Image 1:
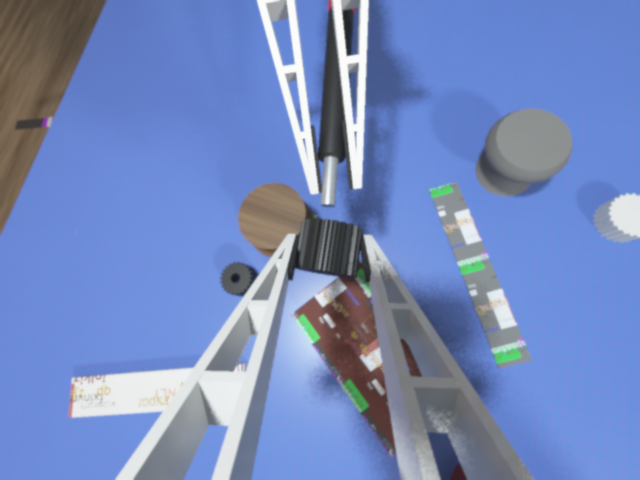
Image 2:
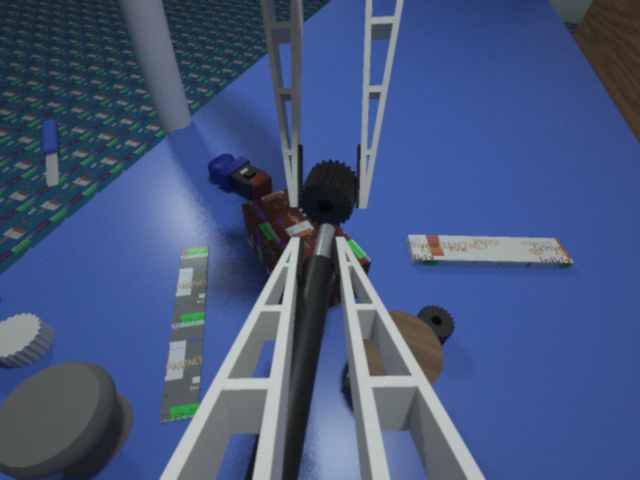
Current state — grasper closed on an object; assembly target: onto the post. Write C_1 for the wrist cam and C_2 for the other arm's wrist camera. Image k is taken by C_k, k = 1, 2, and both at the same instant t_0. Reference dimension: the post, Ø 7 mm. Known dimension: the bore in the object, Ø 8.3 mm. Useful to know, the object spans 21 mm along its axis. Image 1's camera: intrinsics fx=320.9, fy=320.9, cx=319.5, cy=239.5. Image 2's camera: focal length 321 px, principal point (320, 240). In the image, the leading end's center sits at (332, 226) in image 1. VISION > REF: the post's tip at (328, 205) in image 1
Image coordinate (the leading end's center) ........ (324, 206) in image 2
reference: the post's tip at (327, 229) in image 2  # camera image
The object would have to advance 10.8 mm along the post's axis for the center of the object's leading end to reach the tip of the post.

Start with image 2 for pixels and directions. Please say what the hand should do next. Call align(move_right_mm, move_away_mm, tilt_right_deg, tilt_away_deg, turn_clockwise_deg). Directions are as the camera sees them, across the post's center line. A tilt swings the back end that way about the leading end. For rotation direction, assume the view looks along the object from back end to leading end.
align(3.7, 4.6, -4, 3, 0)
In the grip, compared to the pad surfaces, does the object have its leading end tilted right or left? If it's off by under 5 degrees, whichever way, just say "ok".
Left
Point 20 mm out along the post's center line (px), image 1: (325, 248)
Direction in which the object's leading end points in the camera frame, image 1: [0.15, -0.97, 0.17]
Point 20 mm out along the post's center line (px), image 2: (332, 204)
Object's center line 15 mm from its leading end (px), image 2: (331, 188)
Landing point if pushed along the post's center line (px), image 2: (321, 220)
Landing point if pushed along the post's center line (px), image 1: (333, 203)
